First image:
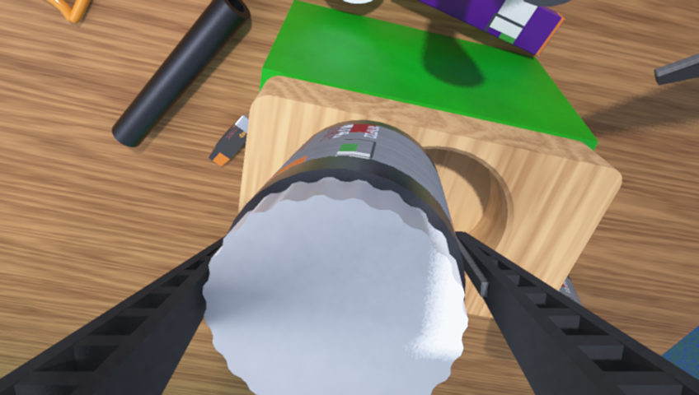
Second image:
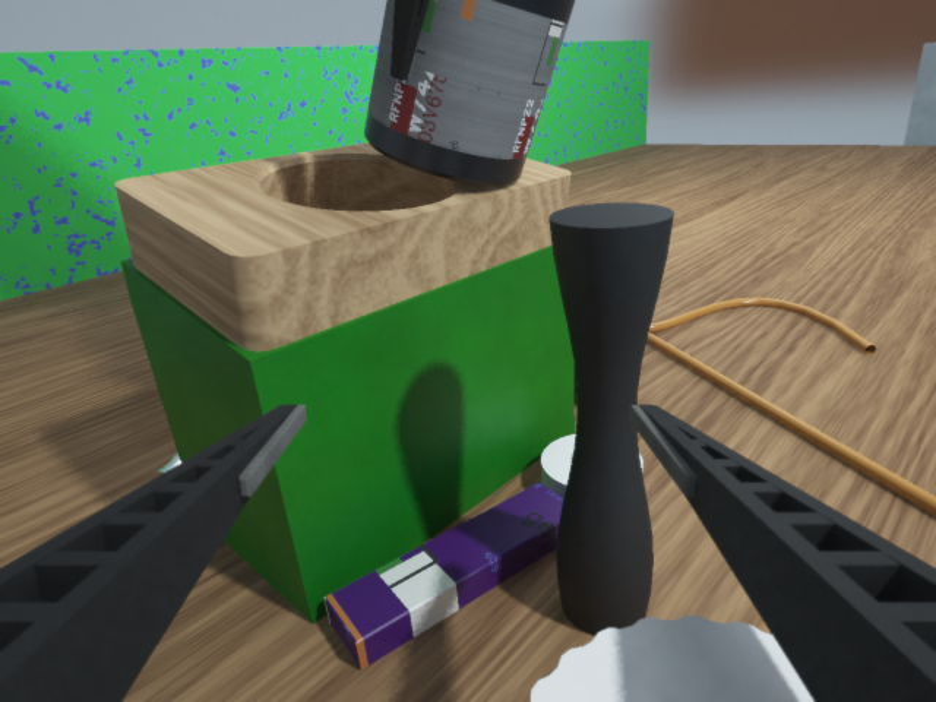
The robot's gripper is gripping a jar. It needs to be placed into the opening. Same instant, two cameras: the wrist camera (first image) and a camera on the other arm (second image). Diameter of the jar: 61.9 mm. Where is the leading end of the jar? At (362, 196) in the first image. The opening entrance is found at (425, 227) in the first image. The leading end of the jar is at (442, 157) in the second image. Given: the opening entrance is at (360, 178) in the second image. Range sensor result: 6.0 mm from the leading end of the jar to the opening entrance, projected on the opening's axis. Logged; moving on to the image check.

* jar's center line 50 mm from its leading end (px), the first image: (347, 255)
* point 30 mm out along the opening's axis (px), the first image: (437, 272)
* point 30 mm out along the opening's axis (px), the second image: (357, 91)
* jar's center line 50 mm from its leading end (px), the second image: (477, 15)
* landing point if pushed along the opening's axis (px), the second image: (442, 173)
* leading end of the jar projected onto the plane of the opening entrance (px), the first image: (361, 189)
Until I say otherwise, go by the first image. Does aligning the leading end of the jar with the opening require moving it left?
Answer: no
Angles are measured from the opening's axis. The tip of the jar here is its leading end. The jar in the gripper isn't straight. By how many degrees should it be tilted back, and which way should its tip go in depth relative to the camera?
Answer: 10.8°, tip toward the camera
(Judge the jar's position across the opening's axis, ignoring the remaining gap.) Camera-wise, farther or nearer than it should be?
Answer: Nearer
